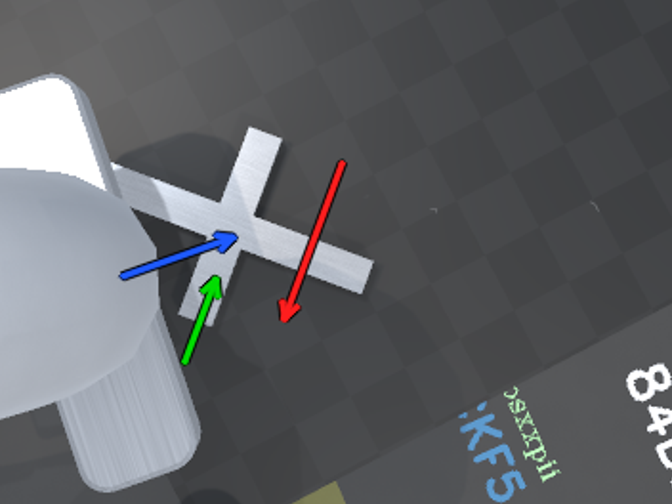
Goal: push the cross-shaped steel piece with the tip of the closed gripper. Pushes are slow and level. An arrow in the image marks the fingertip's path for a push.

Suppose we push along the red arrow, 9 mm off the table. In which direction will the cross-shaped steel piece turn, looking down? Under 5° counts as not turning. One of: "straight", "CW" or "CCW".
CW
